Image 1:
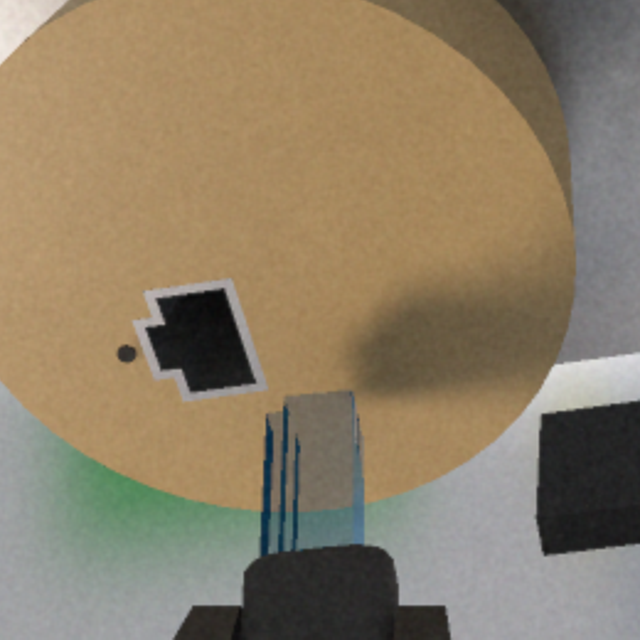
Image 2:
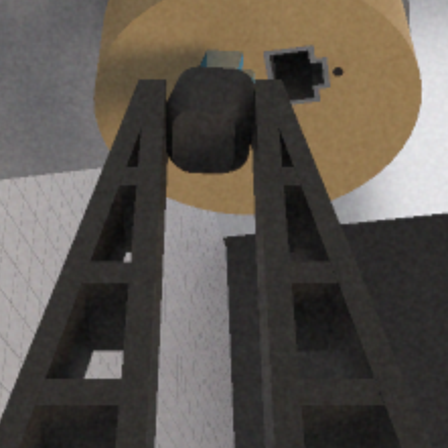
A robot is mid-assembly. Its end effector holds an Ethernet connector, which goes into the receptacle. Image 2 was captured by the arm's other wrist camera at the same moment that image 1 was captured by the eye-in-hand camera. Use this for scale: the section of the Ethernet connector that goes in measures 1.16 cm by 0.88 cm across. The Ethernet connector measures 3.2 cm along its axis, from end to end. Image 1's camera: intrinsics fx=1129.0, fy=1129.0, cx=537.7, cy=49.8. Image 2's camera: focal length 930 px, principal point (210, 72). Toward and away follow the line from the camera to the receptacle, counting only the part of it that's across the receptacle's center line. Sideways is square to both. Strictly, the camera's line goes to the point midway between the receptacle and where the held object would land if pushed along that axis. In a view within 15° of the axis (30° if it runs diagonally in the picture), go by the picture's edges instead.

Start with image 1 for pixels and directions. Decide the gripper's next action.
Swing the Ethernet connector's rear end 15° left and 22° towards the camera, pivoting on its tip. Twist it 10° counterclockwise, as seen from its rear end. Move the Ethernet connector 13.9 mm left. Then push it straight in.
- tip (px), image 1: (325, 416)
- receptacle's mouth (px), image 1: (207, 341)
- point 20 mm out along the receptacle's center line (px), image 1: (146, 483)
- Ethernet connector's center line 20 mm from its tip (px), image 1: (322, 630)
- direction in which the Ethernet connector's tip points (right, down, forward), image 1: [-0.11, -0.74, 0.66]
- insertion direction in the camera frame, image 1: [0.00, -0.39, 0.92]
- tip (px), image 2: (224, 81)
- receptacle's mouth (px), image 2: (292, 76)
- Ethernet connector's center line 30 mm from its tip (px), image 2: (205, 137)
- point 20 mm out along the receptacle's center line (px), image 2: (300, 153)
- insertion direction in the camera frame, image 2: [0.00, -0.66, 0.75]
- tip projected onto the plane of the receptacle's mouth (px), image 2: (223, 58)
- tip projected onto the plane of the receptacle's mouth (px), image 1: (335, 376)
